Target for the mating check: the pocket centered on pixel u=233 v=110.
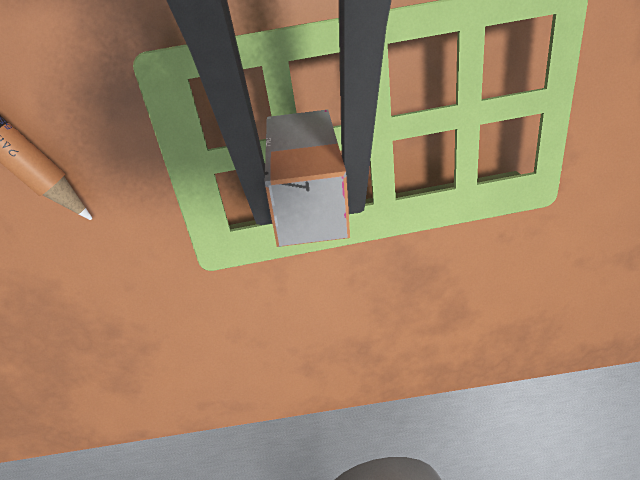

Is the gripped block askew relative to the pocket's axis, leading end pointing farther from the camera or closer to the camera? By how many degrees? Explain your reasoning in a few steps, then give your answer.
Leading end at [300, 141]
30 mm back along its center line: [307, 193]
If it were straight, that would be at [314, 182]
The difference has a component of 9.8 px farther from the camera
At about 4.09 px/mm, that's 9.8 / 4.09 = 2.4 mm
Its tail end leans asin(2.4 / 30) = 5° that way, so its leading end points closer to the camera
Answer: 5 degrees closer
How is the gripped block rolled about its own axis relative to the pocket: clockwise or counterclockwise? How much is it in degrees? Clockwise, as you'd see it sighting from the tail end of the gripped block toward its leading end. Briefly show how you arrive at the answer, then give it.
Across its leading end, its midline runs from [274, 144] to [327, 137]
Matched to the pocket, that would run from [274, 145] to [327, 136]
So it's rolled about 2° clockwise
Answer: 2 degrees clockwise
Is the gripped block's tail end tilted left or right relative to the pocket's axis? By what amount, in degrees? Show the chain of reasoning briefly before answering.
Leading end at [300, 141]
30 mm back along its center line: [307, 193]
If it were straight, that would be at [314, 182]
The difference has a component of 8.5 px left
At about 4.43 px/mm, that's 8.5 / 4.43 = 1.9 mm
Its tail end leans asin(1.9 / 30) = 4° that way, so its leading end points right
Answer: 4 degrees left
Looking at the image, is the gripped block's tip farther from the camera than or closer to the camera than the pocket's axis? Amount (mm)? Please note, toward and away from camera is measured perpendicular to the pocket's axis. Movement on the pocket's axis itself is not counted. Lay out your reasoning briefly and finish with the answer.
Leading end at [300, 141], pocket at [233, 110]
Gap along the axis ≈ 4.5 mm
Pushed straight in, it lands at [299, 136]
Its miss has a component of 34.4 px farther from the camera
Scale that way ≈ 3.55 px/mm
Offset = 34.4 / 3.55 = 9.7 mm
Answer: 9.7 mm farther
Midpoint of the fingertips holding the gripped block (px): [309, 213]
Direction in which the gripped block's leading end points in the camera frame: [-0.07, -0.59, 0.81]
